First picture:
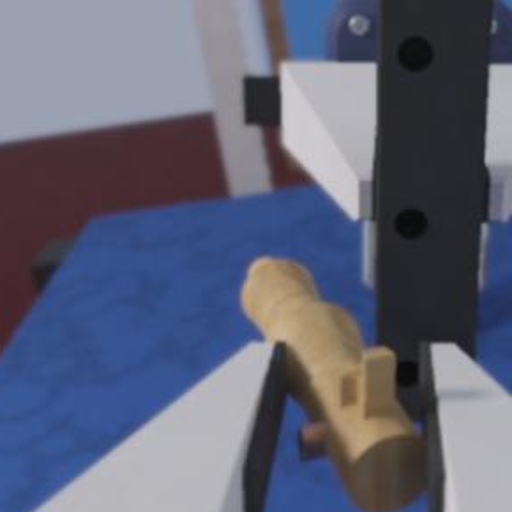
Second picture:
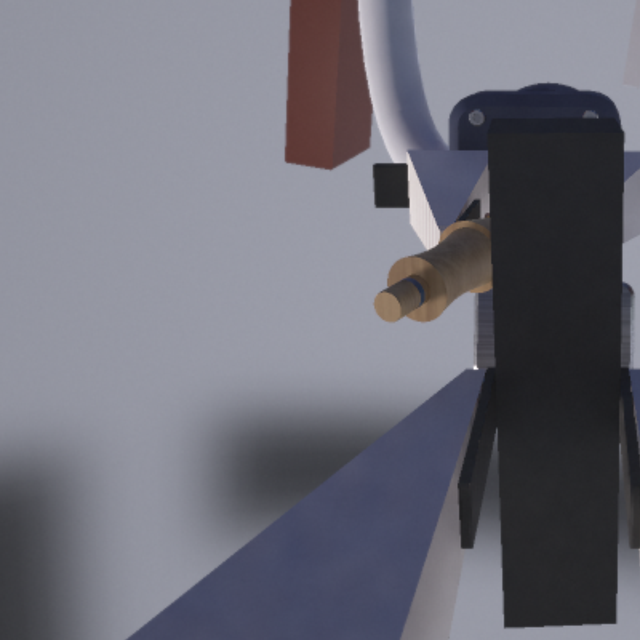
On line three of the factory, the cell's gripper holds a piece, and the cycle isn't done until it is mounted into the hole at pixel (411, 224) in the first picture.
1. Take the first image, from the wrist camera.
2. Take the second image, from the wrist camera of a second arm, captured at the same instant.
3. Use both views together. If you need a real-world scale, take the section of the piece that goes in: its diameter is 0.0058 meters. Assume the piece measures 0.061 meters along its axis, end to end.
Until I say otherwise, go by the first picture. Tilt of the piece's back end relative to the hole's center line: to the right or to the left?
right

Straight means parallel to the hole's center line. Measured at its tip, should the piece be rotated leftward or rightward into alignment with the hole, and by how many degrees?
Rightward, 24.8°

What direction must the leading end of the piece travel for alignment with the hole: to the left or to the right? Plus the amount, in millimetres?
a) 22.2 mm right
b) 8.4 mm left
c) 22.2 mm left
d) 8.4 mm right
a

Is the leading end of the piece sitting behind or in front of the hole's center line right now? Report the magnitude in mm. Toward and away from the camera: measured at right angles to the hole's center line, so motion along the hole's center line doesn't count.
behind, 15.7 mm

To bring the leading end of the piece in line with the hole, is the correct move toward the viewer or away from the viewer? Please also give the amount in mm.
toward, 15.7 mm
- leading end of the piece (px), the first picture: (264, 272)
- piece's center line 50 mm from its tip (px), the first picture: (359, 424)
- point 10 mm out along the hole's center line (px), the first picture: (408, 245)
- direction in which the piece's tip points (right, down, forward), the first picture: [-0.35, -0.34, 0.87]
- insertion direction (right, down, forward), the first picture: [0.08, -0.34, 0.94]
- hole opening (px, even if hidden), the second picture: (538, 359)
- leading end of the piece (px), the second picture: (387, 307)
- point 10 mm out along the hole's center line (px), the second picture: (537, 337)
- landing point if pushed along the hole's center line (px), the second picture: (383, 316)
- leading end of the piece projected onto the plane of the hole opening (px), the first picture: (269, 262)
